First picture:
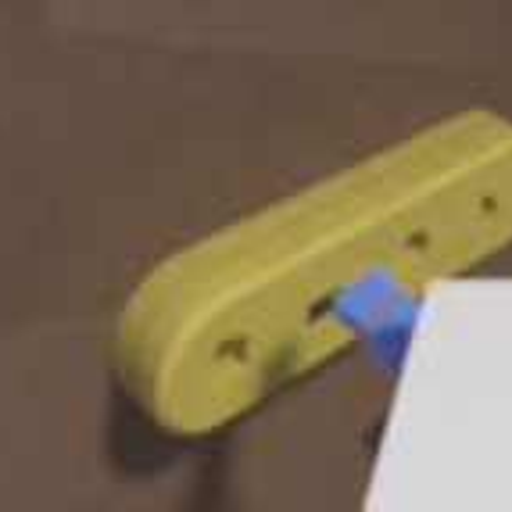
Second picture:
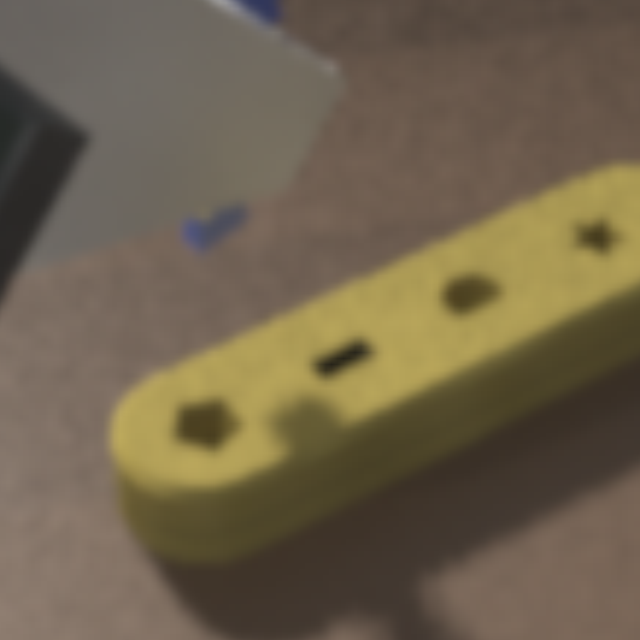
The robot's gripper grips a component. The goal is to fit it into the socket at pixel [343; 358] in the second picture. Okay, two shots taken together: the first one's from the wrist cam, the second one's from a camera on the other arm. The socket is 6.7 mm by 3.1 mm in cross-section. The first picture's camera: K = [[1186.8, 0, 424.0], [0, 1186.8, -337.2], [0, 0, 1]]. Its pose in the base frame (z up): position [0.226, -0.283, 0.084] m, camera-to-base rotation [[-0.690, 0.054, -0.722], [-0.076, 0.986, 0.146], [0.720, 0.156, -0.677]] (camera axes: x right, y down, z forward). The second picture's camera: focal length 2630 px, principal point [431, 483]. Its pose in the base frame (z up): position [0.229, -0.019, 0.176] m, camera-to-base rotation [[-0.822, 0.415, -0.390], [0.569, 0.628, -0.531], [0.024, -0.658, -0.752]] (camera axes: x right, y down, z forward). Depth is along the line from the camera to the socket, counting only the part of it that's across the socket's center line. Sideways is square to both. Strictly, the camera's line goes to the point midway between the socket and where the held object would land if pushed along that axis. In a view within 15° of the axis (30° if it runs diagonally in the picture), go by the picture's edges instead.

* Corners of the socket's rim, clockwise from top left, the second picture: [307, 362], [362, 336], [378, 354], [323, 381]
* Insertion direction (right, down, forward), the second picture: [-0.02, 0.66, 0.75]
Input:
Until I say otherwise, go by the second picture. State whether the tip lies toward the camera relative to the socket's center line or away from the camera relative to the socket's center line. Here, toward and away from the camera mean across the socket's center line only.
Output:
Away
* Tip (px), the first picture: [353, 290]
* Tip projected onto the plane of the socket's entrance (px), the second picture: [219, 315]
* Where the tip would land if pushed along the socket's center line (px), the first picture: [290, 242]
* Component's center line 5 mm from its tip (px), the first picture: [381, 315]
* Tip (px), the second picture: [215, 231]
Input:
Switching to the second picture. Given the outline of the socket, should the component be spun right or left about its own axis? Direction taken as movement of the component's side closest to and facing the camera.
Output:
Left
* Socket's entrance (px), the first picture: [326, 304]
